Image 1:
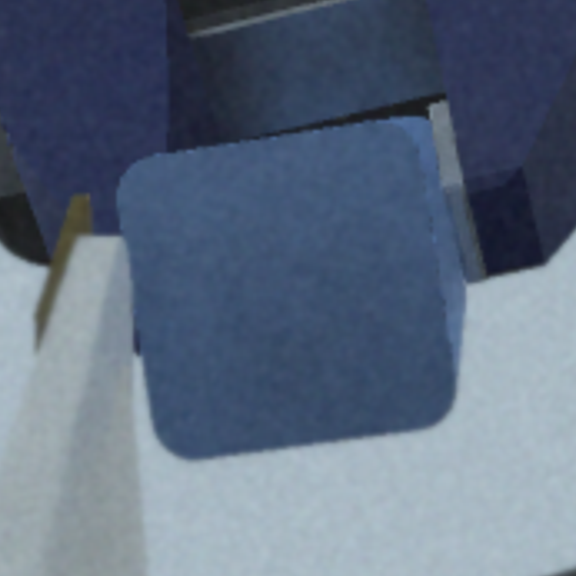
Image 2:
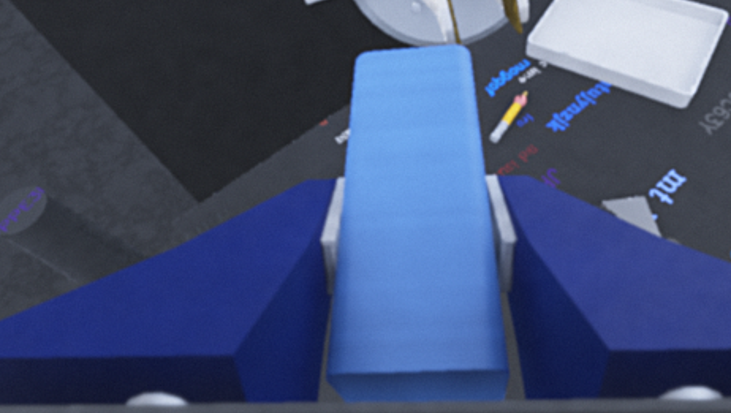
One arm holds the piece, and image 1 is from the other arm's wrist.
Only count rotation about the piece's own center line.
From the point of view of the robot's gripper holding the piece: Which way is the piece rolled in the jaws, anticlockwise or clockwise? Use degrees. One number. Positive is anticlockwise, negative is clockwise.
4
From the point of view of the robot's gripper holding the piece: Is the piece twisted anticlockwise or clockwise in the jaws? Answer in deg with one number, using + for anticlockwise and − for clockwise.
4
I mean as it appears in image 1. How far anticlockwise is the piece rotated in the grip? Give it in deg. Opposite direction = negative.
-4
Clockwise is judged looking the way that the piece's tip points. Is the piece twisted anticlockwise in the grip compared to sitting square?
yes
